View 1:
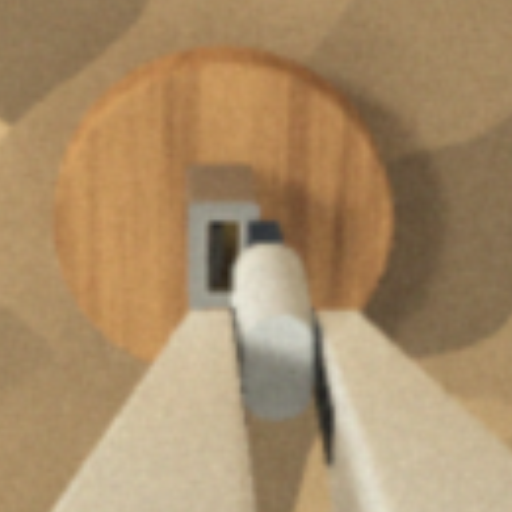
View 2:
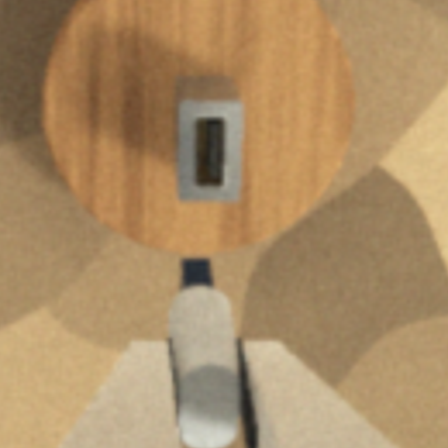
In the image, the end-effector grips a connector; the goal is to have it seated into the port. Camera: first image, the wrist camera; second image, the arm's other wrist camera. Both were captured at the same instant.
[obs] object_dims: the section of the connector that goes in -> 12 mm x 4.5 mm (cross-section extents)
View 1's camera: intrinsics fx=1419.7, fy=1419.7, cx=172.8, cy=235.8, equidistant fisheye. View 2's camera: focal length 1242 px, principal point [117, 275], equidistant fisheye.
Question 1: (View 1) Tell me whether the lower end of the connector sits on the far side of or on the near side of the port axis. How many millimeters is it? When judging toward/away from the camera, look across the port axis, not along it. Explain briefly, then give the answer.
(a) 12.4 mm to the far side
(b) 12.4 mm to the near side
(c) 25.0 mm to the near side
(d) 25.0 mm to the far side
View 1: tip at [262, 261], port at [223, 257]
View 2: tip at [194, 292], port at [210, 152]
Let g be the gap along the axis, d the offset away from view 1's camera, and s the offset to the right in view 1
s ≈ 5.7 mm
In view 1 it looks 0.9 mm out along the axis: 0.41 g + 0.91 d - 0.03 s = 0.9
In view 2 it looks 20.6 mm out along the axis: 0.32 g - 0.94 d - 0.12 s = 20.6
Solving: g = 30.1 mm, d = -12.4 mm
=> b

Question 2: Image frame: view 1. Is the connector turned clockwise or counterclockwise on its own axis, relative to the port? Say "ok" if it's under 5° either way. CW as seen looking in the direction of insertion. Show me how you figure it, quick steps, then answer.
Across its tip, its midline runs from [246, 261] to [279, 261]
Matched to the port, that would run from [246, 261] to [279, 261]
So it's rolled about 0°
=> ok

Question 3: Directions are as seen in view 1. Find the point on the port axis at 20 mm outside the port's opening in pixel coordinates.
[227, 314]

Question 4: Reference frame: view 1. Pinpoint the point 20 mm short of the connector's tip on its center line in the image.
[271, 321]

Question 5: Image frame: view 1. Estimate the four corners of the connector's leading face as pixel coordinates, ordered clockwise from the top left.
[246, 219], [280, 220], [277, 302], [245, 302]

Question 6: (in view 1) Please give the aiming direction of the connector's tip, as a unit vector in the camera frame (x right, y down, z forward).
[0.00, -0.35, 0.94]

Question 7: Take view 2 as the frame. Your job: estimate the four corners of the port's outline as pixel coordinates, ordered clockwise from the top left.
[195, 116], [226, 117], [224, 186], [194, 186]

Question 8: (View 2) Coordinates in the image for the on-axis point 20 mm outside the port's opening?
[218, 191]

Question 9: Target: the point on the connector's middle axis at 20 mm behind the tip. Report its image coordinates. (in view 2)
[202, 357]

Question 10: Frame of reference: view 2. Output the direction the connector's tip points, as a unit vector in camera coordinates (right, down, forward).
[0.00, -0.45, 0.89]

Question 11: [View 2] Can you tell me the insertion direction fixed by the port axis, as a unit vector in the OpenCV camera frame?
[0.00, -0.40, 0.92]

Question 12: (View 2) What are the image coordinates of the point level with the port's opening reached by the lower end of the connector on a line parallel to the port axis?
[184, 222]

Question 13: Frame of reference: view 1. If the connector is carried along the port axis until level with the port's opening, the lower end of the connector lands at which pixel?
[251, 181]

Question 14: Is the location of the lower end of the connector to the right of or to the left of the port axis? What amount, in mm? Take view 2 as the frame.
6.6 mm left

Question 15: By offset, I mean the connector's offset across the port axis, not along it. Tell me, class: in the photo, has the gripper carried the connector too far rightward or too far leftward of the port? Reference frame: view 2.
It has carried it too far leftward.
